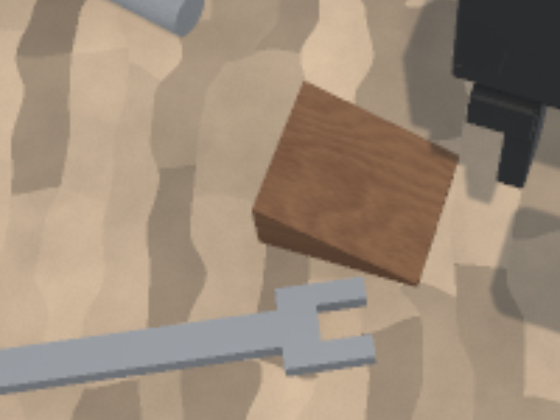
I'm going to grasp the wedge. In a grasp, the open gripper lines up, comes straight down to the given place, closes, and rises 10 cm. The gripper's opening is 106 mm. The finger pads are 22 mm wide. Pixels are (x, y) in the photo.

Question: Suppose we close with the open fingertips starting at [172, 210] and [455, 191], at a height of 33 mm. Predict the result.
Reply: The fingers miss it, and close on air.
